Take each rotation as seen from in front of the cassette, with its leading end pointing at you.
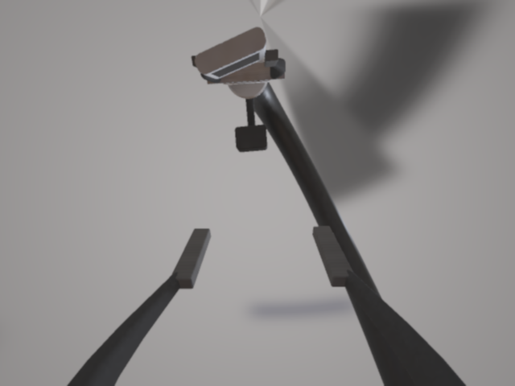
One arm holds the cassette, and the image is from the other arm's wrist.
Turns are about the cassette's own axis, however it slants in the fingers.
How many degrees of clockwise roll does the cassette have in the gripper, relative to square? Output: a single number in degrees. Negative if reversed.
-17
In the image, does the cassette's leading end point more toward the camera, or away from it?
toward
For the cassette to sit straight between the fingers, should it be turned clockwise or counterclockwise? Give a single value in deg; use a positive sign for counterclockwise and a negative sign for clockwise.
-17
